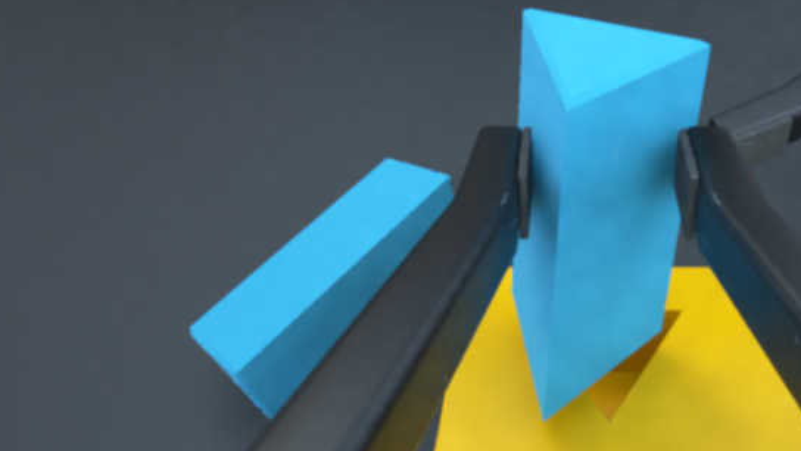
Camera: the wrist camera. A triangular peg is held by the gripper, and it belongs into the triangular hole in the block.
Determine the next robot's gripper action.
Swing the triangular peg's back end 4° left and 5° to the far side, pivoting on its tip. Turn it 16° counterclockwise, as seen from its back end. Shift the triangular peg 8.0 mm right and 6.4 mm to the far side. Then slide it straight in.
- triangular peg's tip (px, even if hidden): (572, 347)
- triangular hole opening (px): (605, 343)
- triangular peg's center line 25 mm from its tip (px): (579, 268)
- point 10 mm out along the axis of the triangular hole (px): (605, 311)
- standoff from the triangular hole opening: 4.6 mm
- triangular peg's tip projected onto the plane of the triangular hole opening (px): (572, 362)
